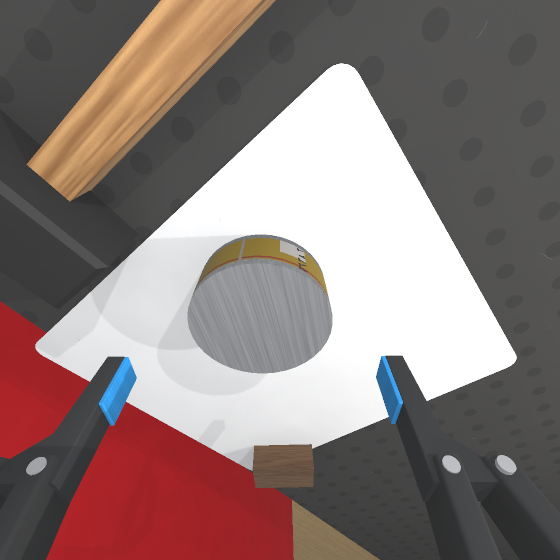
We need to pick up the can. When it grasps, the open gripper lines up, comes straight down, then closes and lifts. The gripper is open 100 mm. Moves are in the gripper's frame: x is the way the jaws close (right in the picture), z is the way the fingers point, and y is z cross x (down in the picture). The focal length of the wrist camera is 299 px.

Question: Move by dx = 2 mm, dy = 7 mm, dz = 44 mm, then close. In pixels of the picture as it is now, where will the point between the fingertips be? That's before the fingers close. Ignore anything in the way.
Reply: [264, 311]

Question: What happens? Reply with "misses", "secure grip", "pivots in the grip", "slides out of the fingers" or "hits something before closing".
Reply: misses

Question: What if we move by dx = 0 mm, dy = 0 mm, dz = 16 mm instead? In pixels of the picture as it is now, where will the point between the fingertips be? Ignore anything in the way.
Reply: [258, 339]

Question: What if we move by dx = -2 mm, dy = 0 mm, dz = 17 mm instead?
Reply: [254, 336]
